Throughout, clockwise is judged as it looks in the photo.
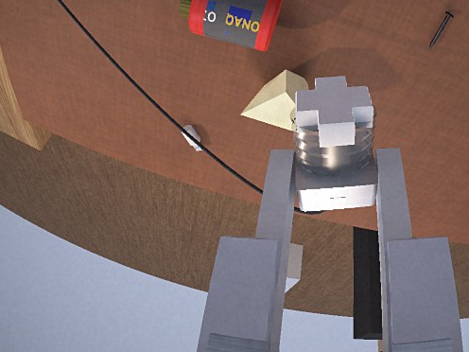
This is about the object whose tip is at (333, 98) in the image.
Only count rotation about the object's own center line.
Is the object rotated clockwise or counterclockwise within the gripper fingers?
Counterclockwise
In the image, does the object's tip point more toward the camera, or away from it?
Toward
